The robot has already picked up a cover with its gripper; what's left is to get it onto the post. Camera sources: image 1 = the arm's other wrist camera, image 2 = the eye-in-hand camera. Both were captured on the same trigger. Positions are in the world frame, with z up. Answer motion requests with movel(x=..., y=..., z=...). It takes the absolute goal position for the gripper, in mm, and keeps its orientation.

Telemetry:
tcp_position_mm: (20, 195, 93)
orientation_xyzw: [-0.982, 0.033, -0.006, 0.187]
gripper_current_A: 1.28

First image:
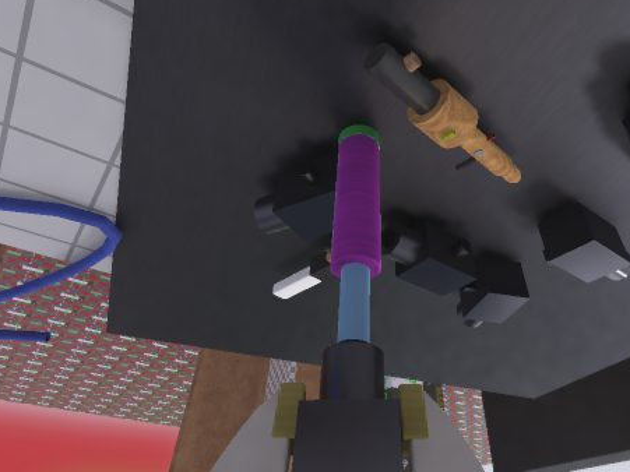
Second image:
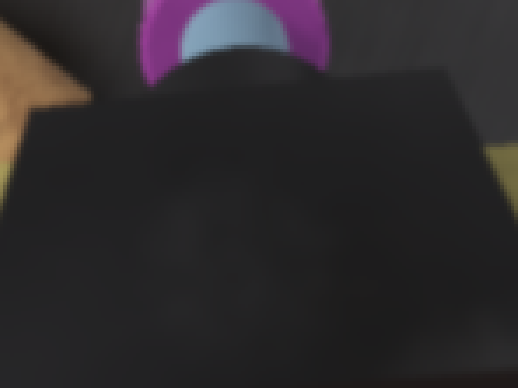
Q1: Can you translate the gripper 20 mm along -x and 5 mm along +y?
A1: movel(x=0, y=200, z=93)
